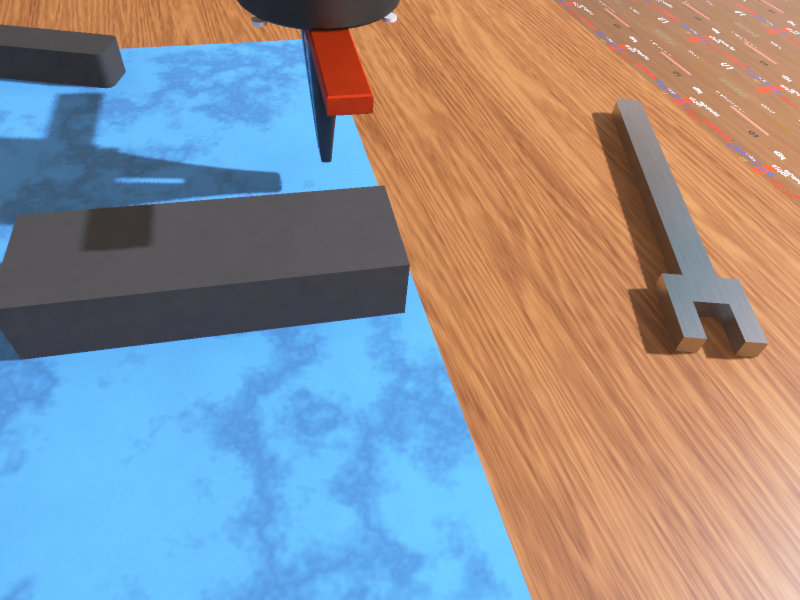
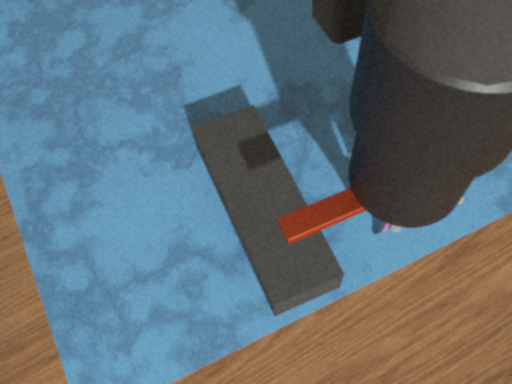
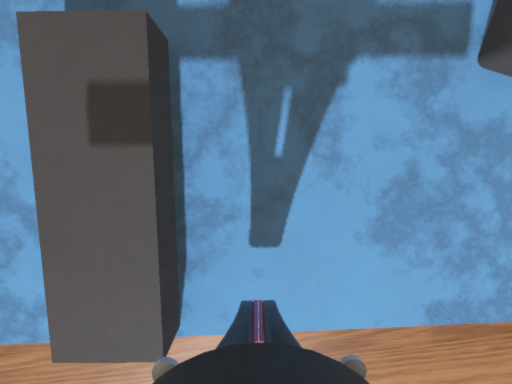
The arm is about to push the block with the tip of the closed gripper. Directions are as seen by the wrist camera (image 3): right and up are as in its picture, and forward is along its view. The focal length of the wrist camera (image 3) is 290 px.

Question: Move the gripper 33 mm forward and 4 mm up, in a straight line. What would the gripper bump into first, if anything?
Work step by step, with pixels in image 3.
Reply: Path of the gripper's tip: (258, 304) to (257, 271)
Height above the table: 15 mm to -18 mm
After 16 mm, a finger hits the table at (259, 290).
Answer: The table
